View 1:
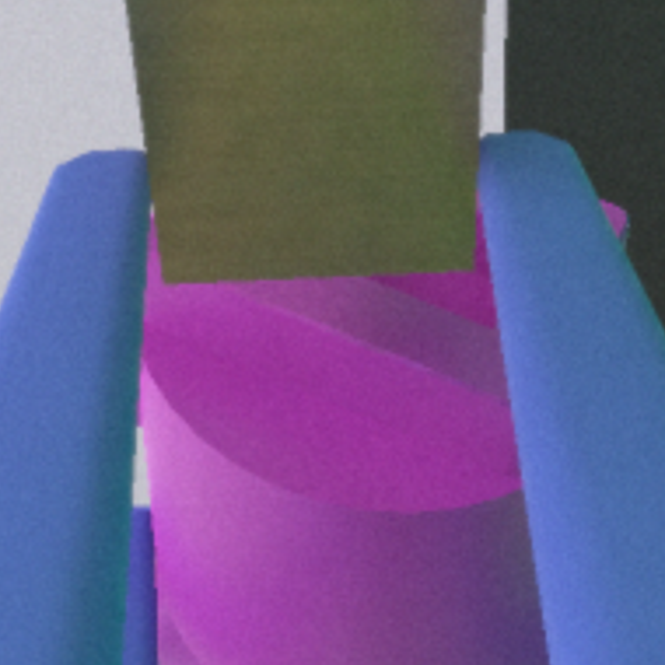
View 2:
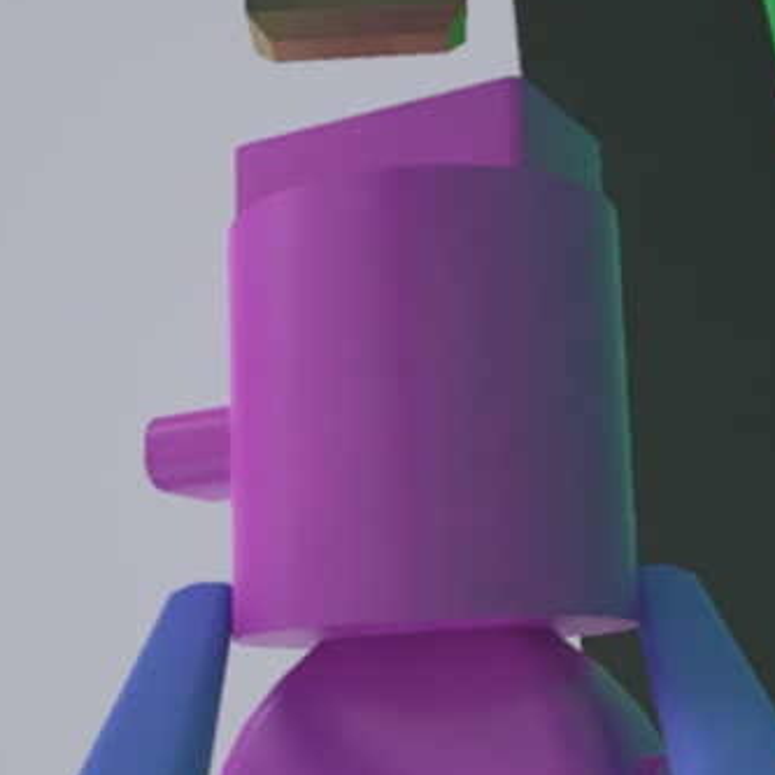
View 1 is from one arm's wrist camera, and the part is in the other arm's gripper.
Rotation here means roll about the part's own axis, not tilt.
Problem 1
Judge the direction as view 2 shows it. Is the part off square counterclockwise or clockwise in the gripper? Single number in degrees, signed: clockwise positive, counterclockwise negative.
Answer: -29
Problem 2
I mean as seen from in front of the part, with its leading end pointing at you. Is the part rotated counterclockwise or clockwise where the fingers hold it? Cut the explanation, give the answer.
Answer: clockwise
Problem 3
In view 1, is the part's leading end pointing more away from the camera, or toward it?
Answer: toward
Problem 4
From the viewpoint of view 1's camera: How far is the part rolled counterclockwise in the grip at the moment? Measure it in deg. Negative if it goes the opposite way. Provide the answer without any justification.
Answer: -29
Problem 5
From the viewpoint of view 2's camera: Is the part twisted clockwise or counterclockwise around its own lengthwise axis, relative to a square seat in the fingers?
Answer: counterclockwise
